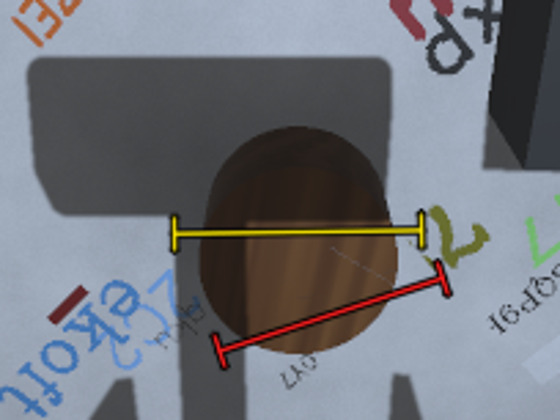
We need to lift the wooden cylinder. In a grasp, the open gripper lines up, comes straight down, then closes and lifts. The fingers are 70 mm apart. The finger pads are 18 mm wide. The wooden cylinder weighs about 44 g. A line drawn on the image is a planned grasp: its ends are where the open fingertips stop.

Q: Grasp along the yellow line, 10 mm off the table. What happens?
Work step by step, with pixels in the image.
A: Open fingertips: [174, 233] and [421, 230]
Way in: clear.
The fingers overlap it by 24 mm from their tips.
Width at the pads: 52 mm
Once gripped, the pads press on it head-on.
Weight: about 44 g
Center of mass: [297, 241], 0 mm horizontally from the middle of where it's gripped
The pads can hold that.
Answer: It's held firmly, and lifts cleanly.
